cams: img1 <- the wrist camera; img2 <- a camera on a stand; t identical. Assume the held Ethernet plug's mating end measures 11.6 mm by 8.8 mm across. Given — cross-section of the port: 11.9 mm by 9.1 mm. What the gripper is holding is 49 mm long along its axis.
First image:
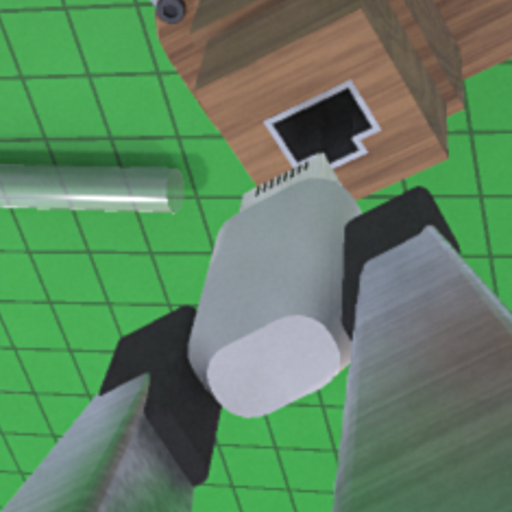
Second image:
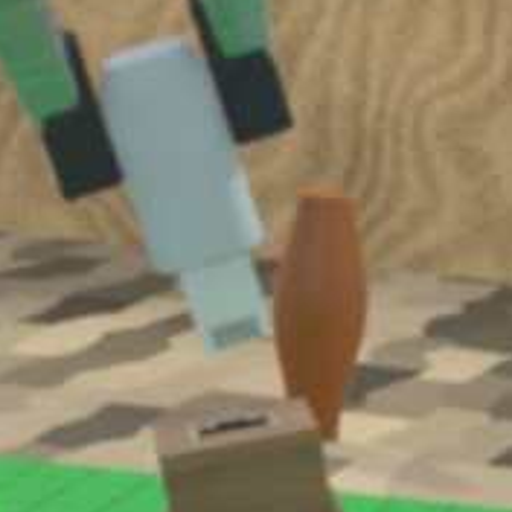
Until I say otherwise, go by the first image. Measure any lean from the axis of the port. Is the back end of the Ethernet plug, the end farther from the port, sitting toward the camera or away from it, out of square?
Toward the camera
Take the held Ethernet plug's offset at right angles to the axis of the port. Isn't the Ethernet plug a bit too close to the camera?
No
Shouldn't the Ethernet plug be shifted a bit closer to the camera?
Yes
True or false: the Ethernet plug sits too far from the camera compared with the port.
True
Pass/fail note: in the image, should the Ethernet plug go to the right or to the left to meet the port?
To the right
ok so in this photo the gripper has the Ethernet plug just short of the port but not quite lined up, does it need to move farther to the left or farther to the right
farther to the right
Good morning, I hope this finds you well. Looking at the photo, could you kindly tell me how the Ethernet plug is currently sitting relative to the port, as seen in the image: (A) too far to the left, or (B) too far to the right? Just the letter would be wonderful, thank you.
A
